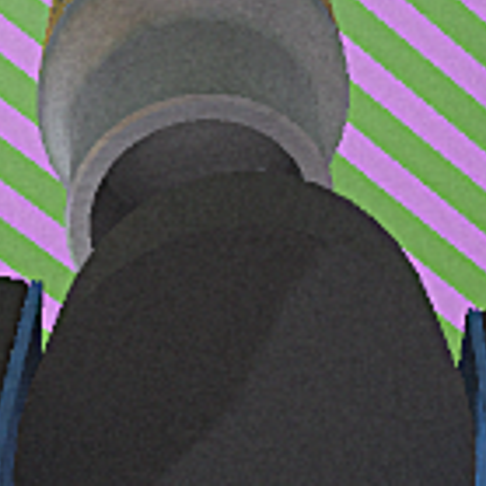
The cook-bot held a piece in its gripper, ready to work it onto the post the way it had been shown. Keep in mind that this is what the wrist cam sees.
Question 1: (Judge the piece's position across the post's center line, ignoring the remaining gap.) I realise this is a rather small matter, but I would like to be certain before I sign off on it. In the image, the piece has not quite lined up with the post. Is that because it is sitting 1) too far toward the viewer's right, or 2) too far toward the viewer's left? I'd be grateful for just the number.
1
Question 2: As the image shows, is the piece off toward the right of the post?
Yes
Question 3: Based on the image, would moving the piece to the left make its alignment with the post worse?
No
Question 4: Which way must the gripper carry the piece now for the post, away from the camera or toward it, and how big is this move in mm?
Away from the camera, 1.4 mm.
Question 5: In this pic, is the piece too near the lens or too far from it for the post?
Too near
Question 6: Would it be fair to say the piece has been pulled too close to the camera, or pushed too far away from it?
pulled
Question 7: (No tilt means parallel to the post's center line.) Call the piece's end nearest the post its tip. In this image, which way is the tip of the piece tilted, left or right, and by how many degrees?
Right, 2 degrees
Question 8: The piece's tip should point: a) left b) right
a
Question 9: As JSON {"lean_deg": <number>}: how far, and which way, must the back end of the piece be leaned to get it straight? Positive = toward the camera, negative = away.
{"lean_deg": -19}
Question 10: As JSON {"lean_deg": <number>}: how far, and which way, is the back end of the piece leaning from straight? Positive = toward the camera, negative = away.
{"lean_deg": 19}
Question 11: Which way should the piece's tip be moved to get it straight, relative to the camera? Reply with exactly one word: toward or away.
toward
